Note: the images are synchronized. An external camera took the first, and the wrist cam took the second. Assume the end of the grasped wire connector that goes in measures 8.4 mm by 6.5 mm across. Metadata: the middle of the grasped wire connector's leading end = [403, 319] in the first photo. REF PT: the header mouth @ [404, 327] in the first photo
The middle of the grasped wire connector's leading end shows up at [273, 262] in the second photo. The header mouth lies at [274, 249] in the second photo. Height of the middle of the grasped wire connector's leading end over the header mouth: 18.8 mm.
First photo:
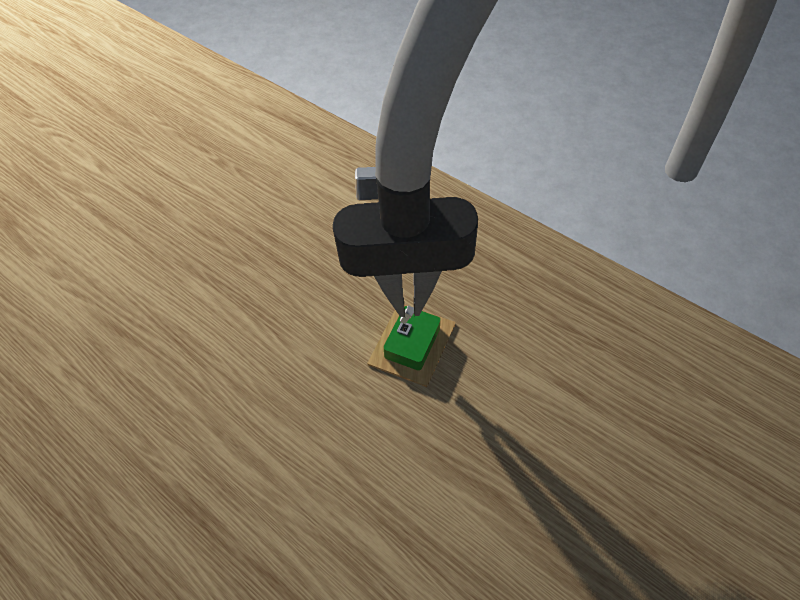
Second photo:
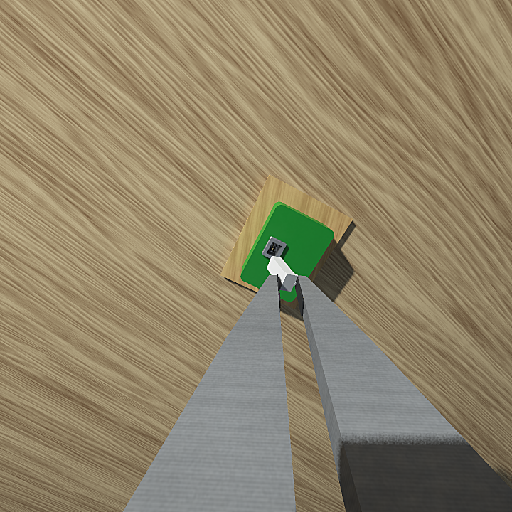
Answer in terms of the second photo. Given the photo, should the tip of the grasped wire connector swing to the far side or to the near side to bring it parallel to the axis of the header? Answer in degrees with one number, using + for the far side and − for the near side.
11
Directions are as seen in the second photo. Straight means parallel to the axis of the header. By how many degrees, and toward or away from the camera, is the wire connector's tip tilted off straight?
11 degrees, toward the camera.
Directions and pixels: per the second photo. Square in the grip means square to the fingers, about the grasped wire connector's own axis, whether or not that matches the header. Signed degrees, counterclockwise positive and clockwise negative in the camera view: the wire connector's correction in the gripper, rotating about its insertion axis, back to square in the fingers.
21°
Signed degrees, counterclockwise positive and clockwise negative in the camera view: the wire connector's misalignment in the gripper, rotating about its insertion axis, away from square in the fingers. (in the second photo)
-21°
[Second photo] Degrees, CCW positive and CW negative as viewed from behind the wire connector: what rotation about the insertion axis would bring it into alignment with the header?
-7°
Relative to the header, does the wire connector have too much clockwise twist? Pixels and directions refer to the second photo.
No.
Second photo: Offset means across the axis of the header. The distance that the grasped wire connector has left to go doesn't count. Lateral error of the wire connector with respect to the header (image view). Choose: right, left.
Left
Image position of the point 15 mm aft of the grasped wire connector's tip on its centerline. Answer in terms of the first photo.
[407, 313]
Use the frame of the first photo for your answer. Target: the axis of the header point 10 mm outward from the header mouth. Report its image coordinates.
[404, 322]
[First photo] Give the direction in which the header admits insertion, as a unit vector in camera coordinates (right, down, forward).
[0.02, 0.58, 0.82]
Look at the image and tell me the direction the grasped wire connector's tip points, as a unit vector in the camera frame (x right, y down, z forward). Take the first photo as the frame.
[-0.30, 0.45, 0.84]
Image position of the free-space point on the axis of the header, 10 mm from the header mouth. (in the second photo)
[274, 254]
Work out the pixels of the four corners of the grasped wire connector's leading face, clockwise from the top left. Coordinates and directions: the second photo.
[271, 255], [281, 257], [275, 269], [266, 267]
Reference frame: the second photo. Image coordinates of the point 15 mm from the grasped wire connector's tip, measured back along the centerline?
[283, 275]
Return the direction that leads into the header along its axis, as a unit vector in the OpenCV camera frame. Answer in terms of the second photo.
[0.03, -0.33, 0.94]
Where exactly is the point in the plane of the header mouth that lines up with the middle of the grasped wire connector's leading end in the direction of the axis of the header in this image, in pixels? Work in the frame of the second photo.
[272, 252]
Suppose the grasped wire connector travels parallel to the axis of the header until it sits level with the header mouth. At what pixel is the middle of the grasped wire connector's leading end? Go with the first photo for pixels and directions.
[403, 329]
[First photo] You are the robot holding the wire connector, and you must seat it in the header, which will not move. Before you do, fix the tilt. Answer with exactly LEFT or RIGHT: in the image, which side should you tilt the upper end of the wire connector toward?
LEFT
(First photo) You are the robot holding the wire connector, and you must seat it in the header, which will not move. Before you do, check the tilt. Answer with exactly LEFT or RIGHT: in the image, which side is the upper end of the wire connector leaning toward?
RIGHT
